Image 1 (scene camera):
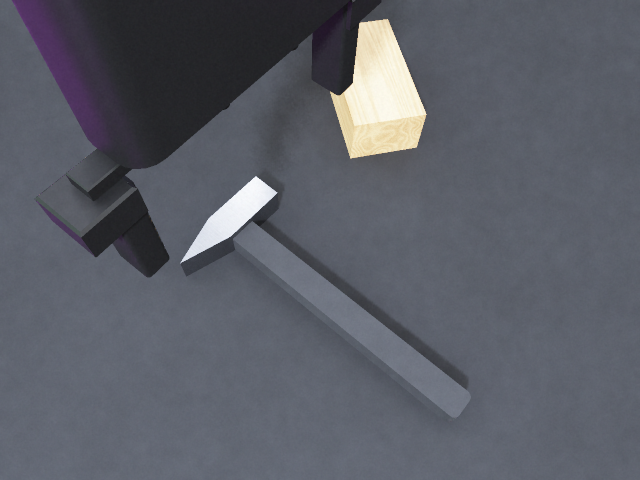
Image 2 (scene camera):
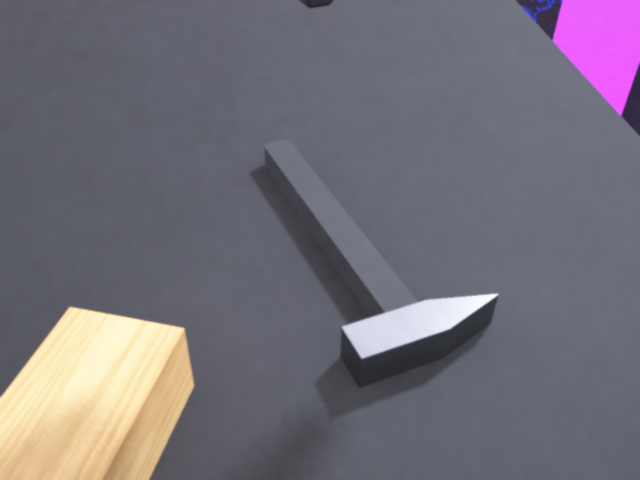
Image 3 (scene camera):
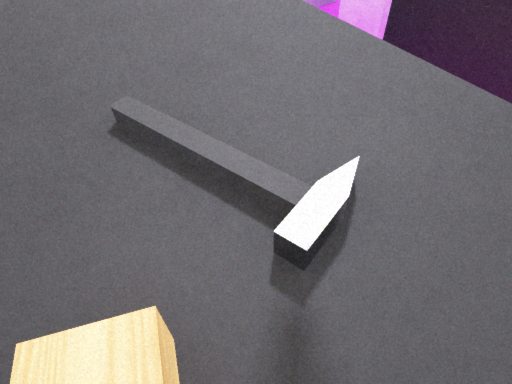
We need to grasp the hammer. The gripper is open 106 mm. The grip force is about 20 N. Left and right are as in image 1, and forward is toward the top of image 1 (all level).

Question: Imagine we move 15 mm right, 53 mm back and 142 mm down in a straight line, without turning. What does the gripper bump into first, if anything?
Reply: Nothing
